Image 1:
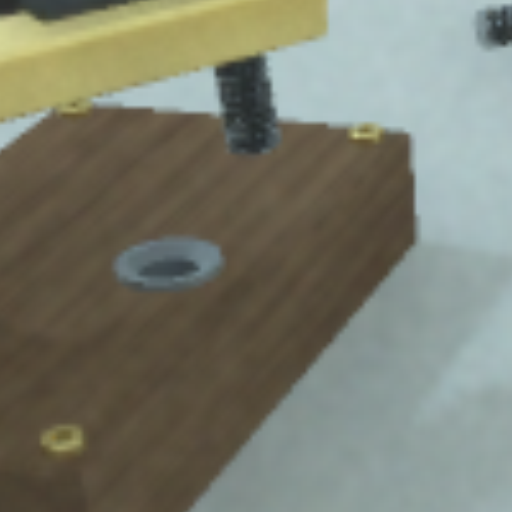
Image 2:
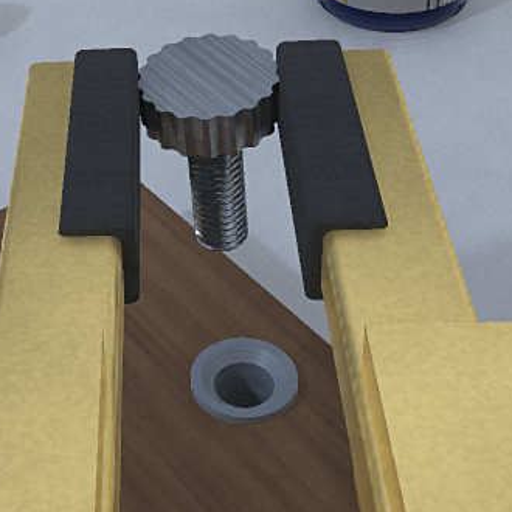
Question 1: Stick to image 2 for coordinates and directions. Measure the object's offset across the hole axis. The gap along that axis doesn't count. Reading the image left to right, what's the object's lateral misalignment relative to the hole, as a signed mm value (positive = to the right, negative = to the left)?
-2.7 mm
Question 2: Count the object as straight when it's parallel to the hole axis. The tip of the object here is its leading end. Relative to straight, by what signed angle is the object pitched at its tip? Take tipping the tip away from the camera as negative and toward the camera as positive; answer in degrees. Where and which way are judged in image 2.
-4°
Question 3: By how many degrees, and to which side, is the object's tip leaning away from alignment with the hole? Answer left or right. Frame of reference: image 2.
3 degrees, right
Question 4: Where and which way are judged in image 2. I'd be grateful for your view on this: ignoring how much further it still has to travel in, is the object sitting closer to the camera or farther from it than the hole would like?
farther
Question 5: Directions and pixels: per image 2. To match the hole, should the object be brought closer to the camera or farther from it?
Closer
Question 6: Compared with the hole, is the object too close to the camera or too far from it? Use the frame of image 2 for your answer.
Too far
